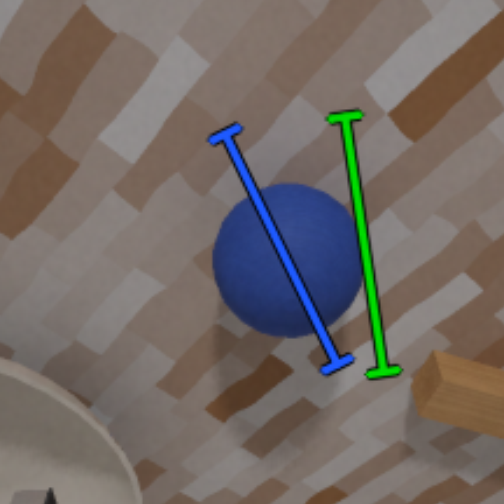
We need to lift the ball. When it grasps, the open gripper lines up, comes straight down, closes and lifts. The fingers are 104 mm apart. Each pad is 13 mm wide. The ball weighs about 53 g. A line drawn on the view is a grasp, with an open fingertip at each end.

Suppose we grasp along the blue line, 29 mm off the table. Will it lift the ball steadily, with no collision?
Yes
